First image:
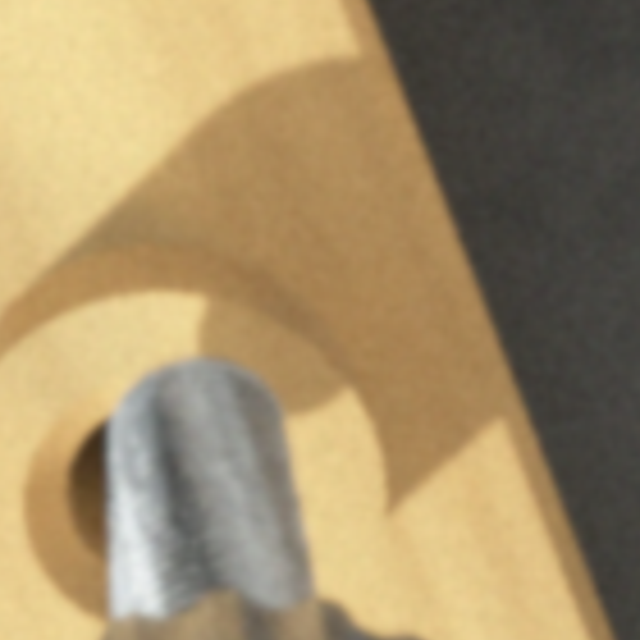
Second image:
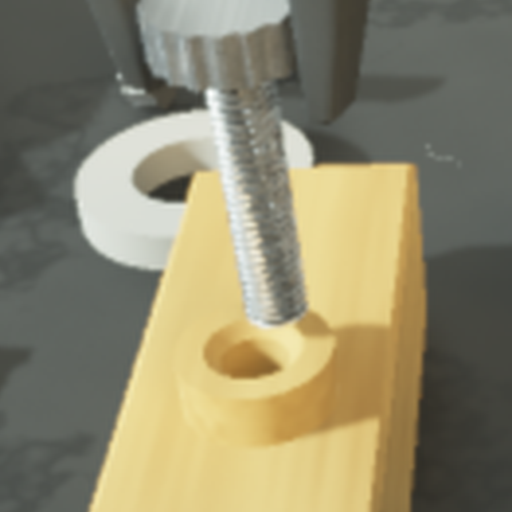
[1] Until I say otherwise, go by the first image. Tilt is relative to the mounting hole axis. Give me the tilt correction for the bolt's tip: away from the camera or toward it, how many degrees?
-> Away from the camera, 2.5°
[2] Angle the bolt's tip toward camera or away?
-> away
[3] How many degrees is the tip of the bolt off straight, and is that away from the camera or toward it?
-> 2.5°, toward the camera
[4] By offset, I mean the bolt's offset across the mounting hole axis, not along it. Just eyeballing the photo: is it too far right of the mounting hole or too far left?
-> It's too far right.
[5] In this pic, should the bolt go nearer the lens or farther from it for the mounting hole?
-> Farther
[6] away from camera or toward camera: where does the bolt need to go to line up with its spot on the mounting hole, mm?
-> away from camera, 4.2 mm
